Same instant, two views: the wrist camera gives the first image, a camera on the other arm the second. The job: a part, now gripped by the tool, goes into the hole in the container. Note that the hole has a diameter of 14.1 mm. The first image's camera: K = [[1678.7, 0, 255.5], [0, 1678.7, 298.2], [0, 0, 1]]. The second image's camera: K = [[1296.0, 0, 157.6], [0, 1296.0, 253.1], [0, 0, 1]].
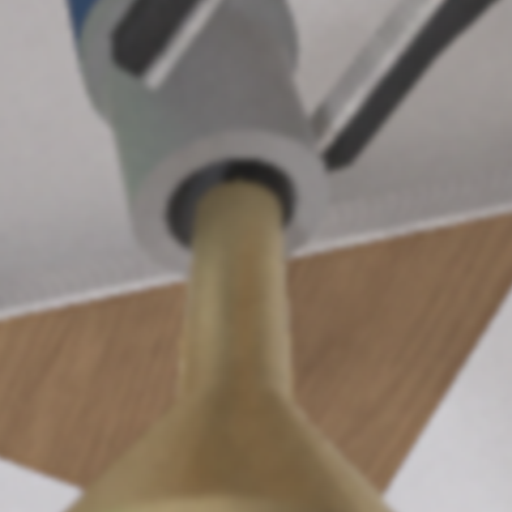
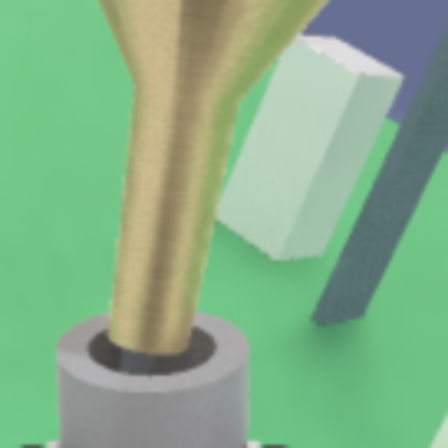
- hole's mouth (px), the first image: (231, 208)
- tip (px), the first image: (238, 213)
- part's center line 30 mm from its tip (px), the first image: (233, 440)
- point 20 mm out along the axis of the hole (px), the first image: (270, 349)
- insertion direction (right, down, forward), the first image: [-0.20, -0.72, 0.67]
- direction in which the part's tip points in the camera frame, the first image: [0.01, -0.72, 0.69]
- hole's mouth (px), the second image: (152, 346)
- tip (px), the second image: (148, 339)
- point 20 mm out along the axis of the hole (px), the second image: (148, 171)
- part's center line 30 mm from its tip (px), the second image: (191, 65)
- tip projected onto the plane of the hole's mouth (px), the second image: (148, 348)
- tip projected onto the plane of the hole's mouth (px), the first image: (236, 207)
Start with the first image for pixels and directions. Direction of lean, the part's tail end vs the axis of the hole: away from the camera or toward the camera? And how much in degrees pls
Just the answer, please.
toward, 3°
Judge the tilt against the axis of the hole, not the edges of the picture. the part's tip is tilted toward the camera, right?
no
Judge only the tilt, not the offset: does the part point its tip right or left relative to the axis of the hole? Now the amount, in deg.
right, 11°
